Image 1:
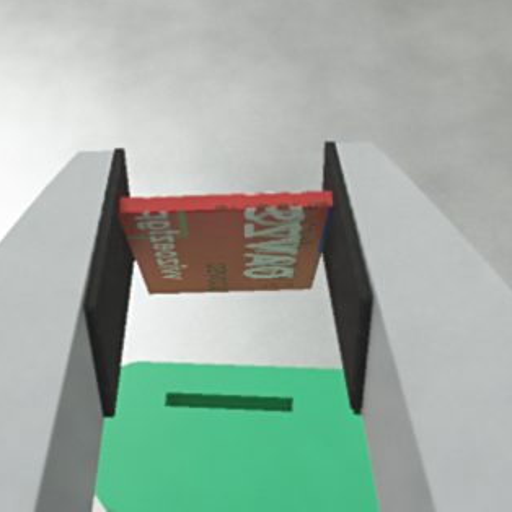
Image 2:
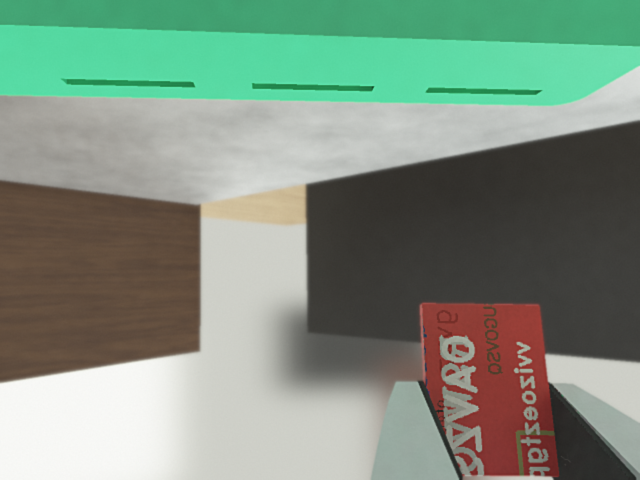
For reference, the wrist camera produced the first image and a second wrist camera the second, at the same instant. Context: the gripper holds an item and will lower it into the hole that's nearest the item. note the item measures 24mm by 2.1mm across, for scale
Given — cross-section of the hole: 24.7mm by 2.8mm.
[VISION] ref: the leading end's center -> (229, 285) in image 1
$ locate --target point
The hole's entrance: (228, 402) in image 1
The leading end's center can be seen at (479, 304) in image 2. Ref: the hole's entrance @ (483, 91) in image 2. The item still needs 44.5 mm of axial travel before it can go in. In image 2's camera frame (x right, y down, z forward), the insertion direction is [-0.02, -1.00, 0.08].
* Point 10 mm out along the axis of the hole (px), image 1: (226, 382)
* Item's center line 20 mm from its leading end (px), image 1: (227, 239)
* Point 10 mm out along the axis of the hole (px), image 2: (485, 137)
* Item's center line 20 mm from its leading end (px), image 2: (487, 407)
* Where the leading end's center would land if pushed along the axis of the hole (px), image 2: (470, 94)
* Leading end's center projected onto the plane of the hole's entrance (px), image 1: (240, 393)
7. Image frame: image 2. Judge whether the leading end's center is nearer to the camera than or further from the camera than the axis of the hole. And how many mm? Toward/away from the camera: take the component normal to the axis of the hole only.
0.6 mm further
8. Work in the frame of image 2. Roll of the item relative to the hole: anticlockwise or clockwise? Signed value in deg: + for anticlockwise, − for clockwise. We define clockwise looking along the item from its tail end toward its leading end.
4.8
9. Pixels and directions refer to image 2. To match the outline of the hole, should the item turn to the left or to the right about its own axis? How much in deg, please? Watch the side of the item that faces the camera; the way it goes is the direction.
4.8 degrees right
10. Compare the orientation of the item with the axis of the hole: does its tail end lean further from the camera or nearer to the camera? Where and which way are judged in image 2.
Nearer
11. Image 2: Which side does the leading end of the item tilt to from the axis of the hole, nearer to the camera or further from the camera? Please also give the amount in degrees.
11.0 degrees further
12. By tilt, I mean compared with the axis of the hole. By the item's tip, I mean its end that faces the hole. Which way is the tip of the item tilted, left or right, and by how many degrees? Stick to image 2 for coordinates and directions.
Left, 2.2 degrees
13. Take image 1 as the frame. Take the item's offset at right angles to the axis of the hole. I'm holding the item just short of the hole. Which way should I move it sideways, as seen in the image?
Left.
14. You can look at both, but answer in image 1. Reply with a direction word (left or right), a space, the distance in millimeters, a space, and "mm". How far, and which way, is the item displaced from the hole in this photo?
right 2.5 mm
